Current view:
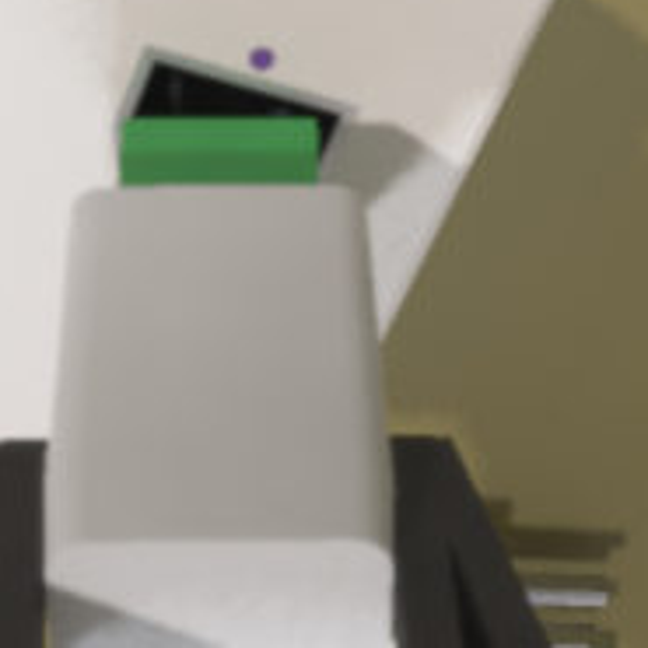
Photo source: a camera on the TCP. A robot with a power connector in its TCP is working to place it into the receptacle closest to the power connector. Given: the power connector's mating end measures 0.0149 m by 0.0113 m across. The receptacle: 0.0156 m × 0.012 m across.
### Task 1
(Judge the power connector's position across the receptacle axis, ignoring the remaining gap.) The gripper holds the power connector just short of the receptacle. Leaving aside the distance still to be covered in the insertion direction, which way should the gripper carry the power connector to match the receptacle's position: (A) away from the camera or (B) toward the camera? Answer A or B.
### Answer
B

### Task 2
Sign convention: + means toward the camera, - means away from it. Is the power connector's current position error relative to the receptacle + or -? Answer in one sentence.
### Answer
The error is -.

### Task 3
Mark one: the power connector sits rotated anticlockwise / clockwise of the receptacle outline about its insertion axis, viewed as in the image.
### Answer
anticlockwise

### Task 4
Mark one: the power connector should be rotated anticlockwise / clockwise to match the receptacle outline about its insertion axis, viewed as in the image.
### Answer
clockwise

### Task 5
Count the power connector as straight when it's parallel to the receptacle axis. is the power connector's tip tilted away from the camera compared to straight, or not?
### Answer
no

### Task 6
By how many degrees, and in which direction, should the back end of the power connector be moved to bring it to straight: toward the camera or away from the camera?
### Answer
3°, toward the camera
